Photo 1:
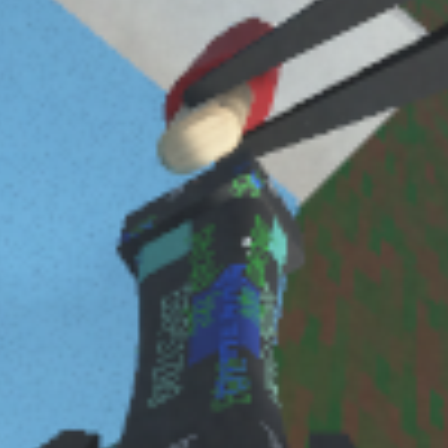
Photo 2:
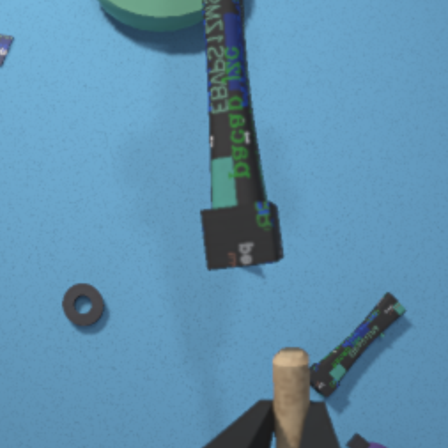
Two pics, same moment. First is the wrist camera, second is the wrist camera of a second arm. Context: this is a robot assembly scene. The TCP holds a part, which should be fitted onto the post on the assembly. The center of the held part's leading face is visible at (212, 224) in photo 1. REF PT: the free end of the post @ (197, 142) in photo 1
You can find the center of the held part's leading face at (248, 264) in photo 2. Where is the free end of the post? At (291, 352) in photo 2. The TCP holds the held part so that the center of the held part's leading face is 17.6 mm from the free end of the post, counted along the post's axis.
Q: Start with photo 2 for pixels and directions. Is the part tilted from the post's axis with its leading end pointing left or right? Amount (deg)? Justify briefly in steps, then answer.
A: Leading end at (248, 264)
50 mm back along its center line: (224, 25)
If it were straight, that would be at (253, 22)
The difference has a component of 28.2 px left
At about 4.71 px/mm, that's 28.2 / 4.71 = 6.0 mm
Its tail end leans asin(6.0 / 50) = 7° that way, so its leading end points right
Answer: Right, 7 degrees

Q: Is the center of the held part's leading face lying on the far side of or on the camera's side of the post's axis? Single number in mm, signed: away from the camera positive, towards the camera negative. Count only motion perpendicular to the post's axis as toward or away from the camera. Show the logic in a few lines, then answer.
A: Leading end at (248, 264), post at (291, 352)
Gap along the axis ≈ 17.6 mm
Pushed straight on, it lands at (250, 350)
Its miss has a component of 1.9 px away from the camera
Scale that way ≈ 1.13 px/mm
Offset = 1.9 / 1.13 = 1.7 mm
Answer: 1.7

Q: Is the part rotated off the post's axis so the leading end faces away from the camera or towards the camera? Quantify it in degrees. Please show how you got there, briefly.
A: Leading end at (248, 264)
50 mm back along its center line: (224, 25)
If it were straight, that would be at (253, 22)
The difference has a component of 1.6 px away from the camera
At about 1.78 px/mm, that's 1.6 / 1.78 = 0.9 mm
Its tail end leans asin(0.9 / 50) = 1° that way, so its leading end points towards the camera
Answer: Towards, 1 degree

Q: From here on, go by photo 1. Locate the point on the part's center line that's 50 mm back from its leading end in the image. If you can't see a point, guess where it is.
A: (202, 403)

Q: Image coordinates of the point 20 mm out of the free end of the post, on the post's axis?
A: (183, 168)

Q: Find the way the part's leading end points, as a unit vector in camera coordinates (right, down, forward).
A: [-0.07, -0.13, 0.99]

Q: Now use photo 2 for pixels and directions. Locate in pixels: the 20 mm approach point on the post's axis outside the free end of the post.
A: (290, 252)

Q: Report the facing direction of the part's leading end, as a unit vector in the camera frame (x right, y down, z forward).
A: [0.12, 0.99, -0.06]

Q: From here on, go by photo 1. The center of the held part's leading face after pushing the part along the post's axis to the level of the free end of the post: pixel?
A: (222, 196)
